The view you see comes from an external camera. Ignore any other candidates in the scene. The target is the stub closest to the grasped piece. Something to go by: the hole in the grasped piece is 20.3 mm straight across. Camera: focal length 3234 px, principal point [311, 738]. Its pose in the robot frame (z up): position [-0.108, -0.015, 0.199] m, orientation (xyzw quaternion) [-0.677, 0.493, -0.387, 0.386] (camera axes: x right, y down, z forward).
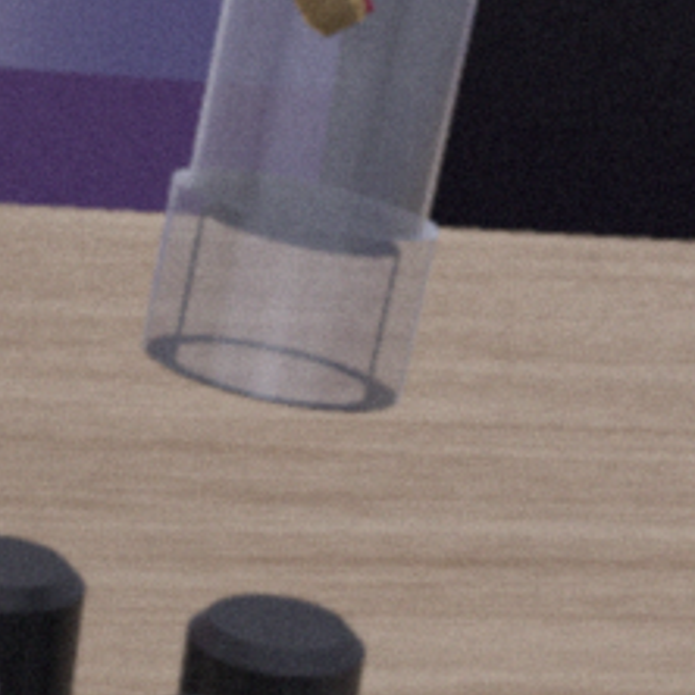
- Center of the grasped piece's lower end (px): [270, 372]
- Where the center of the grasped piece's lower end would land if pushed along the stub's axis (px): [236, 612]

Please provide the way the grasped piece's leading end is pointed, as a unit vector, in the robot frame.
[-0.10, 0.05, -0.99]

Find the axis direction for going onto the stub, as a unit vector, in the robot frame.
[0.00, 0.00, -1.00]

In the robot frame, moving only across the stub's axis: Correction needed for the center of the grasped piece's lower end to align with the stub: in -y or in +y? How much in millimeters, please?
4.6 mm -y
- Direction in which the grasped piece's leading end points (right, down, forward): [-0.21, 0.92, 0.32]
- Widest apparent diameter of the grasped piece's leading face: 266 px
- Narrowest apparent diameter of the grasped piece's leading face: 58 px

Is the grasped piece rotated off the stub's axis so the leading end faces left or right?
Left

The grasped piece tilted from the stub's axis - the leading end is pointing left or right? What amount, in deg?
4° left
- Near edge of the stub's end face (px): [275, 648]
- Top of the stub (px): [279, 621]
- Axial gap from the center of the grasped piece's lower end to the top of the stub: 26.4 mm

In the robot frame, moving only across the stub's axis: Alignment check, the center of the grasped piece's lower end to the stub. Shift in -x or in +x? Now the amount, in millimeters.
0.2 mm +x

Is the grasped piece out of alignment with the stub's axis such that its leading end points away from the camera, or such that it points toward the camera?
Toward
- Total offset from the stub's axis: 4.6 mm
